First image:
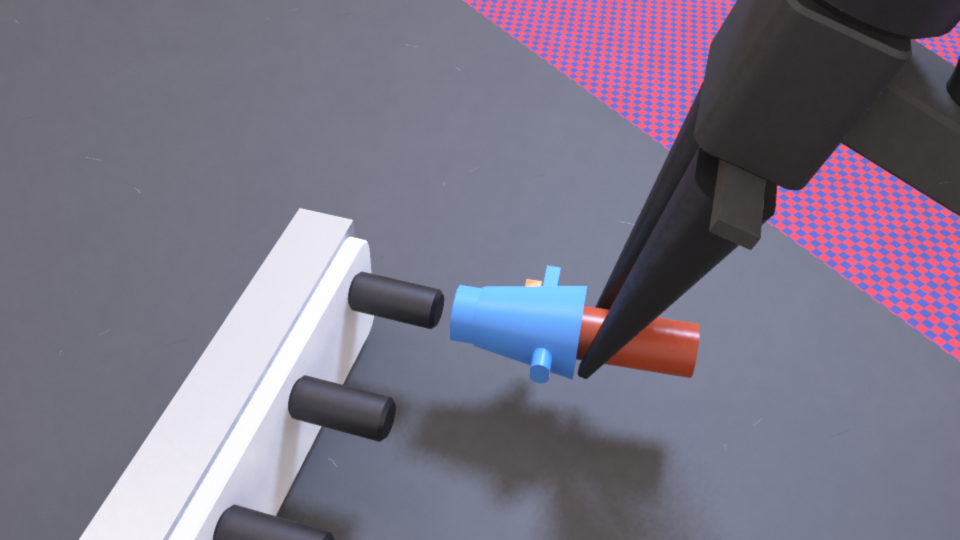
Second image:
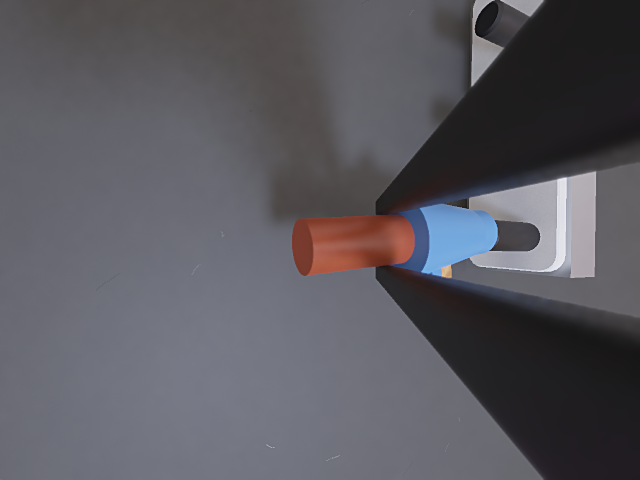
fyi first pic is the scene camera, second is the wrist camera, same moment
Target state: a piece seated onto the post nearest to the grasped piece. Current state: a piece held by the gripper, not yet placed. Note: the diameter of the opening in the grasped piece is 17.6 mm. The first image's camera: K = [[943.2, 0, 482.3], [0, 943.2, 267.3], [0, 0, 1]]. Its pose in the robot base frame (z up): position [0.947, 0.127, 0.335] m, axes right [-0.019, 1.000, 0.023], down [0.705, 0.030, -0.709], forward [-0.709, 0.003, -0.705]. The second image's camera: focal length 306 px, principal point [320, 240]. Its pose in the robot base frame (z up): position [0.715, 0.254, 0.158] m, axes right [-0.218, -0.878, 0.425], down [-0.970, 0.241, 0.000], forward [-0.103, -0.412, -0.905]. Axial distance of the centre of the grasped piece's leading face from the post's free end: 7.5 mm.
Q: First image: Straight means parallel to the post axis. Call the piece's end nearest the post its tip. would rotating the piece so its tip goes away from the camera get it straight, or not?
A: yes

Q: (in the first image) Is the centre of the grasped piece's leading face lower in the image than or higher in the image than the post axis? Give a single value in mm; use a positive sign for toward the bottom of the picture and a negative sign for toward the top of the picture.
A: -0.6

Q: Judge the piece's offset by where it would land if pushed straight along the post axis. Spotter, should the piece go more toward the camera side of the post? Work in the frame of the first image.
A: No

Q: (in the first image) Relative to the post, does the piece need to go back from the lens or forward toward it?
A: Back from the lens, 2.6 mm.

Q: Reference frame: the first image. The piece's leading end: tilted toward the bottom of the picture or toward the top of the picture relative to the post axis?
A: Down

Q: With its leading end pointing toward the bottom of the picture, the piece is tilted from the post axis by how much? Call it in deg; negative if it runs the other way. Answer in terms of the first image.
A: +4.2
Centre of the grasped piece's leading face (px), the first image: [455, 312]
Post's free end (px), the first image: [439, 310]
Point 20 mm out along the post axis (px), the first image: [485, 321]
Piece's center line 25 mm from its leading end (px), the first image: [515, 322]
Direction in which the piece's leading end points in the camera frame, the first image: [-0.98, -0.15, 0.12]
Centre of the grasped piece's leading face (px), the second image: [476, 231]
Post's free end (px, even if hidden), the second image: [482, 234]
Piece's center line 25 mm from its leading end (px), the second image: [441, 235]
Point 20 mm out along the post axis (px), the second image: [455, 233]
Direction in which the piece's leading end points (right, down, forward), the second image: [0.90, -0.07, 0.42]
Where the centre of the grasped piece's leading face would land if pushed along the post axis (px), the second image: [486, 232]
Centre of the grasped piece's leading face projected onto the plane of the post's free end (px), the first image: [438, 308]

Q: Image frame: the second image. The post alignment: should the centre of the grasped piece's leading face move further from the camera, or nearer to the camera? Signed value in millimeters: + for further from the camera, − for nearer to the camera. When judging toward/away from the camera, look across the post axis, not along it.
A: +2.3
